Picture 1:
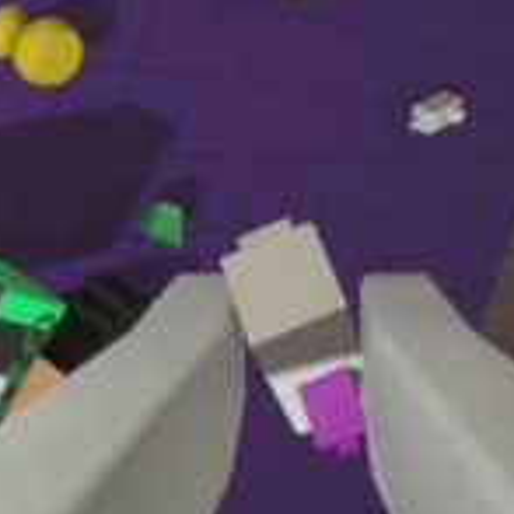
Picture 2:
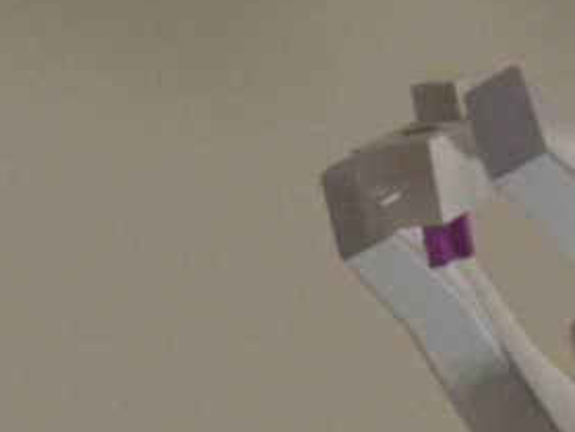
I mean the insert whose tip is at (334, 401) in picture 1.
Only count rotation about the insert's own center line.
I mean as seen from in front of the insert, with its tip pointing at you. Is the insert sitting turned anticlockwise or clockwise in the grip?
Clockwise
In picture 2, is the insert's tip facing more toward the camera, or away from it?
Toward
